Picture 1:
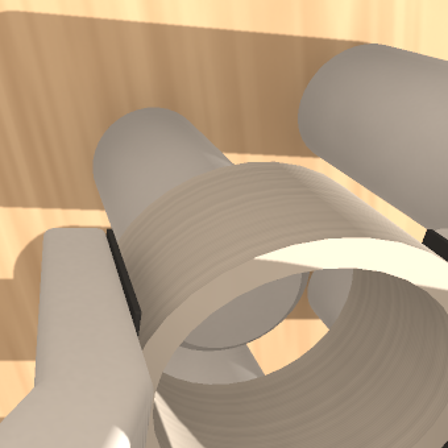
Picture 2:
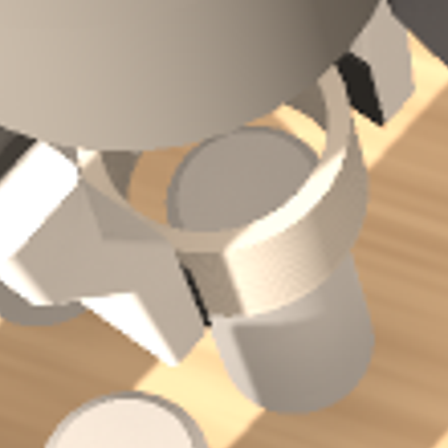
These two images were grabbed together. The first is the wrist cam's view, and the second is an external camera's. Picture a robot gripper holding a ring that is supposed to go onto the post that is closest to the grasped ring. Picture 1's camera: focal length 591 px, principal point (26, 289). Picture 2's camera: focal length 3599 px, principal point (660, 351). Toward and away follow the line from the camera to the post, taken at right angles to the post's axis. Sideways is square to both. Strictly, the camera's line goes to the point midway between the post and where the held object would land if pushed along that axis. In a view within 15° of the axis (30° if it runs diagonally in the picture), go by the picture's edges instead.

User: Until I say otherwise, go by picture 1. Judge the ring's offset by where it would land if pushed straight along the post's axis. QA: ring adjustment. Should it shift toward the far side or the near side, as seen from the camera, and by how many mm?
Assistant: Near side, 1.3 mm
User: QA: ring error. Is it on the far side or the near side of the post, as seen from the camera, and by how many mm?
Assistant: Far side, 1.3 mm
